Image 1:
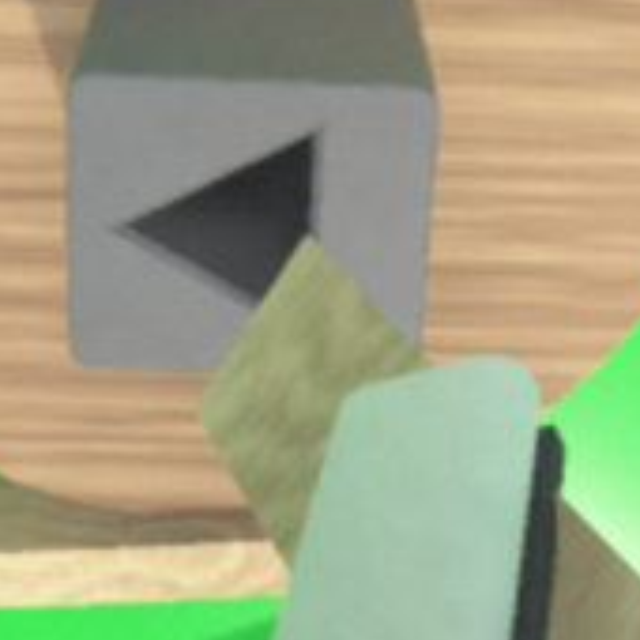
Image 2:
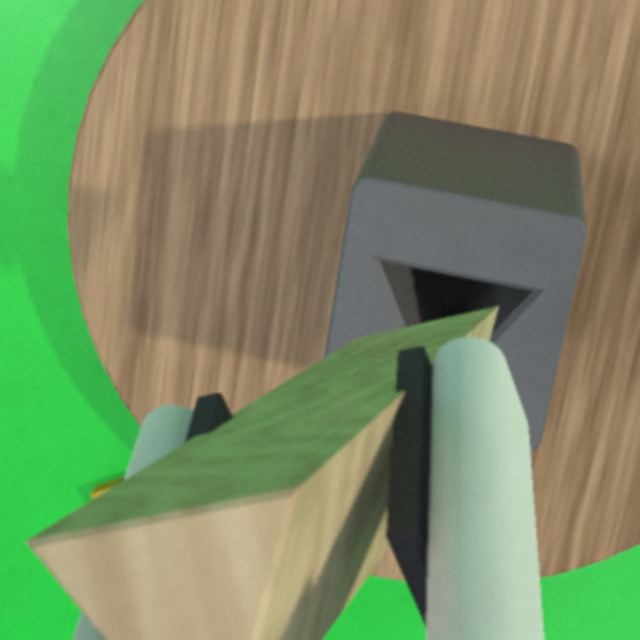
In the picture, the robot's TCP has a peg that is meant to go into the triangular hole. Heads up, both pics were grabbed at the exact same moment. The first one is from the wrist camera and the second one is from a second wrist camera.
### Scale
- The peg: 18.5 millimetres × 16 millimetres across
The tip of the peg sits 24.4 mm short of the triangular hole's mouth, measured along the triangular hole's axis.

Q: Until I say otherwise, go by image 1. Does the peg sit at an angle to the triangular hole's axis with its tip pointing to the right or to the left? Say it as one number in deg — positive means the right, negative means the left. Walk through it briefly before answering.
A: Tip at (296, 348)
10 mm back along its center line: (328, 388)
If it were straight, that would be at (298, 406)
The difference has a component of 29.7 px to the right
At about 11.87 px/mm, that's 29.7 / 11.87 = 2.5 mm
Its rear end leans asin(2.5 / 10) = 14° that way, so its tip points to the left
Answer: -14

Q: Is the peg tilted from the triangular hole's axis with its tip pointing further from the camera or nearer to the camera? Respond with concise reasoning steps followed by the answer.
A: Tip at (296, 348)
10 mm back along its center line: (328, 388)
If it were straight, that would be at (298, 406)
The difference has a component of 15.1 px nearer to the camera
At about 10.21 px/mm, that's 15.1 / 10.21 = 1.5 mm
Its rear end leans asin(1.5 / 10) = 9° that way, so its tip points further from the camera
Answer: further

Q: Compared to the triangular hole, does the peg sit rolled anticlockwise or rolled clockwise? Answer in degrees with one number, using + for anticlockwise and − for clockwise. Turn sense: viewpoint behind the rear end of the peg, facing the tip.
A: 26
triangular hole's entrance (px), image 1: (248, 233)
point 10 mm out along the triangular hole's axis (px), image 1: (246, 277)
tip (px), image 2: (437, 364)
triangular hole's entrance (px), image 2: (447, 318)
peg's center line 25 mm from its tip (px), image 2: (393, 404)
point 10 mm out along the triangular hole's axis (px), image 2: (442, 348)
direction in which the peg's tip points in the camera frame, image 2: [0.25, 0.01, 0.97]
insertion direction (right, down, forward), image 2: [0.15, -0.26, 0.95]
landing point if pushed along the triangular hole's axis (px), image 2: (451, 288)
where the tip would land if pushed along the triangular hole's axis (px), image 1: (293, 232)
